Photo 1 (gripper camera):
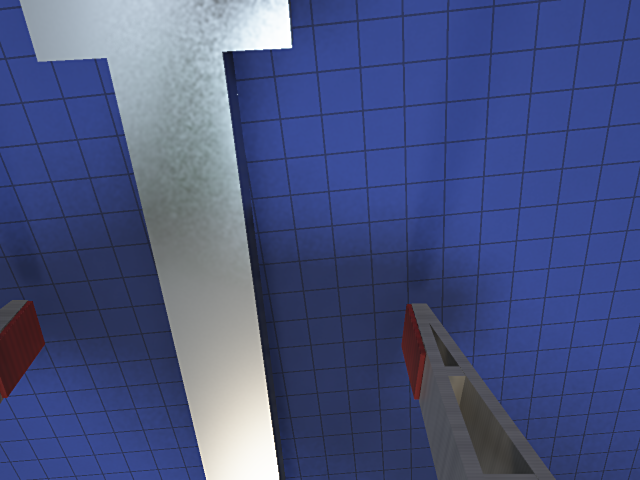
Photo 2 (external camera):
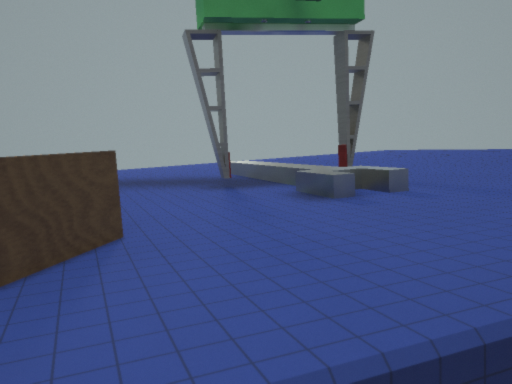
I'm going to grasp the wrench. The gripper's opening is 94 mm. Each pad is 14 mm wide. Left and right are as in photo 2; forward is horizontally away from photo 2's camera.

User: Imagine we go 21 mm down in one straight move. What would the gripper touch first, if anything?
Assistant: The table
